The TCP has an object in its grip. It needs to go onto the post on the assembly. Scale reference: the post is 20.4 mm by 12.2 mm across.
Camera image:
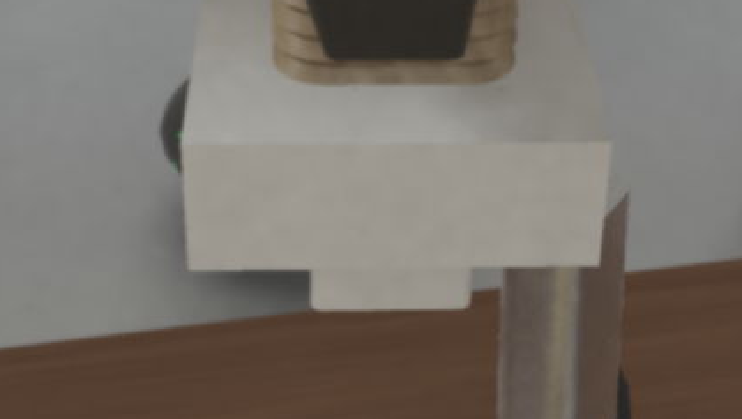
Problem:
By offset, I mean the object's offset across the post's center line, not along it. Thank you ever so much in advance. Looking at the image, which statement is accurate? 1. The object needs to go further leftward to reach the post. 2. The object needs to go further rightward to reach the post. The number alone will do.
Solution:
2
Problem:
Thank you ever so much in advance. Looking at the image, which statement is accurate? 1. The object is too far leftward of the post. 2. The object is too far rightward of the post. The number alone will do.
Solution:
1
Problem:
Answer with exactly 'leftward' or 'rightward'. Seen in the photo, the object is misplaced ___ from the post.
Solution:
leftward
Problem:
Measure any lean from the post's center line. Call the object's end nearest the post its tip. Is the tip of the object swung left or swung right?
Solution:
It's swung left.
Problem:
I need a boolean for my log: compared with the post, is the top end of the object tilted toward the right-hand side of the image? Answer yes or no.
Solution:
yes
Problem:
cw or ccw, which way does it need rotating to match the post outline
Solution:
cw
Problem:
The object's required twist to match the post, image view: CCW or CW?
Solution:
CW
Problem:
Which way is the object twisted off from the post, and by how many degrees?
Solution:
Counterclockwise, 32°
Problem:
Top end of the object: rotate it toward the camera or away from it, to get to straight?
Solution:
Away
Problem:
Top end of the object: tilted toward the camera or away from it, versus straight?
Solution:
Toward
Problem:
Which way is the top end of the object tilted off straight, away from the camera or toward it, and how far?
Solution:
Toward the camera, 7 degrees
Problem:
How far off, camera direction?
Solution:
13.2 mm too close to the camera.
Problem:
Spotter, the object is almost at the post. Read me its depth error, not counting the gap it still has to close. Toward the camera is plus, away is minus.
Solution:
+13.2 mm
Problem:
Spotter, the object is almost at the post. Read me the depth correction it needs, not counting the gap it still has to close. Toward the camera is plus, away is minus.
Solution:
-13.2 mm
